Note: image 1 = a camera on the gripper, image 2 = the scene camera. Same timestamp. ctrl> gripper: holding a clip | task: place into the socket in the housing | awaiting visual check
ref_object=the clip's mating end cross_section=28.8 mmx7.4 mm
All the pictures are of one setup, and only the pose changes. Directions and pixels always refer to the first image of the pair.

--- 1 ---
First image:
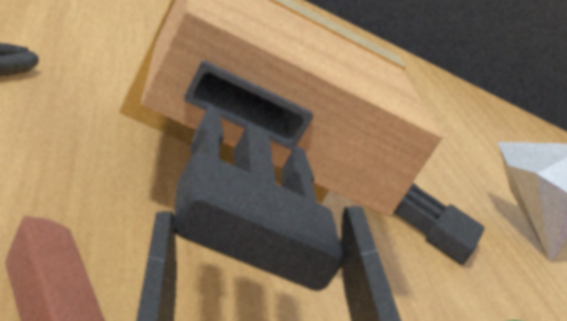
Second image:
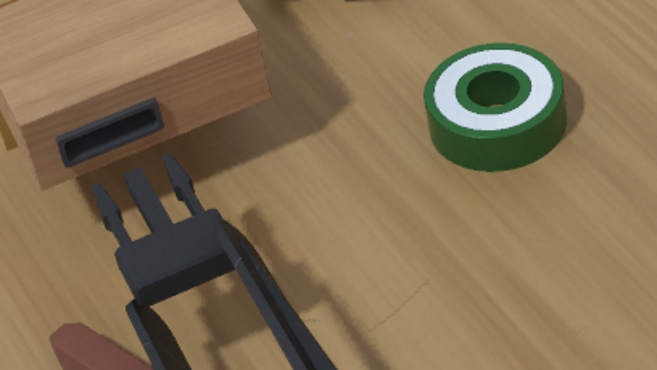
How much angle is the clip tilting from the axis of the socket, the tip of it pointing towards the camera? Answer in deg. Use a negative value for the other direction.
0.0

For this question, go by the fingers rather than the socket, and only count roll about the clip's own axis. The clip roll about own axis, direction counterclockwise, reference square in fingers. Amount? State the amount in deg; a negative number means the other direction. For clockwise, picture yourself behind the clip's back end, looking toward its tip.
-27.8

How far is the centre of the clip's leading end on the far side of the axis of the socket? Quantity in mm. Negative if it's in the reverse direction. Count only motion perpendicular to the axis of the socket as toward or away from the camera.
-0.5

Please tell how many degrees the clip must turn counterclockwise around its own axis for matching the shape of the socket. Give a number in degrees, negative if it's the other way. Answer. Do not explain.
0.0

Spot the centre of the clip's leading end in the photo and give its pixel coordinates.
(251, 140)

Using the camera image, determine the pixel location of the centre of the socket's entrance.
(249, 108)

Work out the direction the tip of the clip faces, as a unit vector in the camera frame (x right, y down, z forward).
[-0.08, -0.47, 0.88]

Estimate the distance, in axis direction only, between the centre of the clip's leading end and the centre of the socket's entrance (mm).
21.9 mm

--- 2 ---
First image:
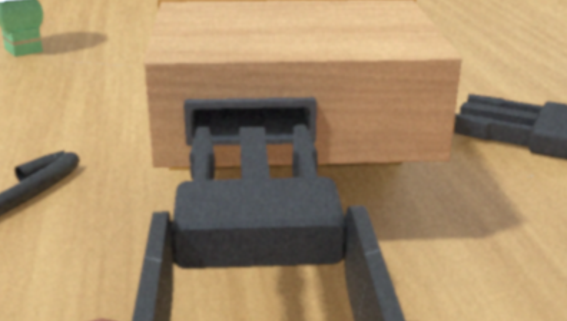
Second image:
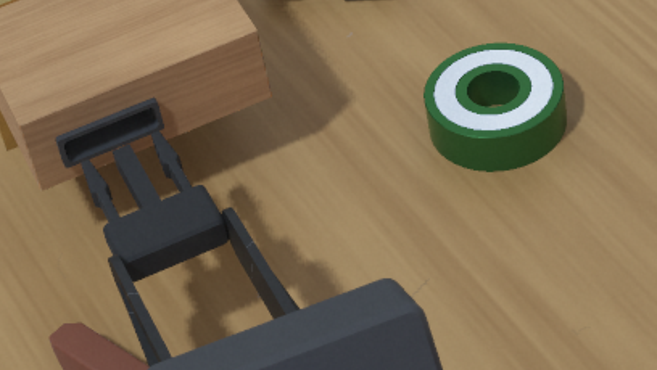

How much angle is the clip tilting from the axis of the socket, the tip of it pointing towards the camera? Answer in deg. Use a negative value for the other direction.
0.0

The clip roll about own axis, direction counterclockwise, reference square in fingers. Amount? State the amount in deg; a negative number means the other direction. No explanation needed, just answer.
0.0

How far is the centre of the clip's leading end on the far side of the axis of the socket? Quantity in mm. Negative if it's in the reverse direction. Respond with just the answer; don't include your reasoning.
0.0

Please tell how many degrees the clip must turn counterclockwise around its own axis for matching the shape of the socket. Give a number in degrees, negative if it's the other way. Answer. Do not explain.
0.0

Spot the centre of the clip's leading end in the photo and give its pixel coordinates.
(252, 140)

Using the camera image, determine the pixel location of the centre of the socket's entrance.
(250, 123)

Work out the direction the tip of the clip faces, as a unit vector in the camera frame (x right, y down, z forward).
[-0.07, -0.47, 0.88]

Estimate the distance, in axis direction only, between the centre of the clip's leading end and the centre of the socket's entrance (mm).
10.4 mm
